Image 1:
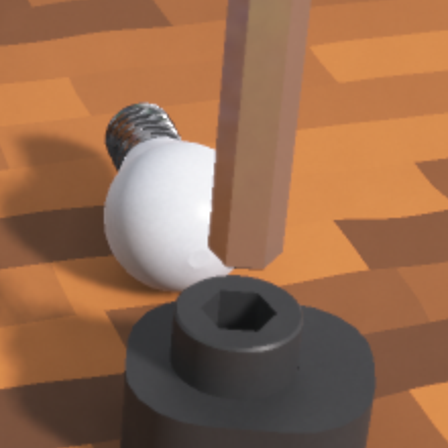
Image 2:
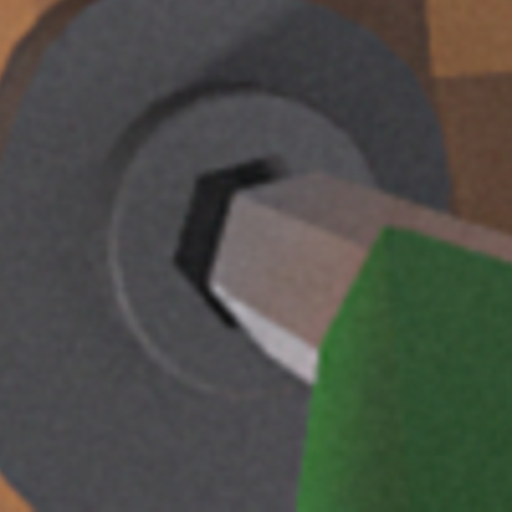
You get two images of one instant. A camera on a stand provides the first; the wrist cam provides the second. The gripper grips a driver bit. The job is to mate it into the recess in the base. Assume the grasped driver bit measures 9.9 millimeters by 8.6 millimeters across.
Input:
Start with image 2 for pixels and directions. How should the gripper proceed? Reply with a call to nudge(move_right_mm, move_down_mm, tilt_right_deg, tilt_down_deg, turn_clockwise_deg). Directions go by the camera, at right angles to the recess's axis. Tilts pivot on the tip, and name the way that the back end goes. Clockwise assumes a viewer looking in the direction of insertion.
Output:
nudge(0.0, 0.0, 0, 0, 0)
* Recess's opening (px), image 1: (238,310)
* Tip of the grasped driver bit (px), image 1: (244,253)
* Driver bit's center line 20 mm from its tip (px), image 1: (257,121)
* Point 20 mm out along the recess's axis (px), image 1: (251,184)
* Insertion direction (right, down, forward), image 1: [-0.02, 0.81, 0.59]
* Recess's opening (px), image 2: (253,240)
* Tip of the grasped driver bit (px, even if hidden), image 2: (290,259)
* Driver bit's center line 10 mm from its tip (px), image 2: (336,282)
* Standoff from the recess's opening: 9.3 mm
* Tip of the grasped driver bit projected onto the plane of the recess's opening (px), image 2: (253,240)
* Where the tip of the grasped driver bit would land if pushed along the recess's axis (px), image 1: (238,310)
